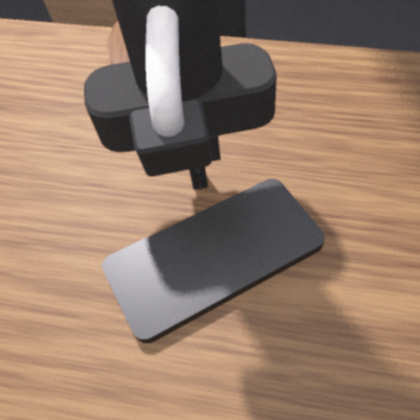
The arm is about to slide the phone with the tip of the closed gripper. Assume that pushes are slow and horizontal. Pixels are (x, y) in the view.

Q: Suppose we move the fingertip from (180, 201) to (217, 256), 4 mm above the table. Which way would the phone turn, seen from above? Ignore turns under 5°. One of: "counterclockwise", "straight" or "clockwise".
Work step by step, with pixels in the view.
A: In the view, it goes mostly down.
The center of mass is at (215, 253).
The push's line passes through the center of mass.
Pushing down, through the center of mass, slides it with almost no turn.
Answer: straight
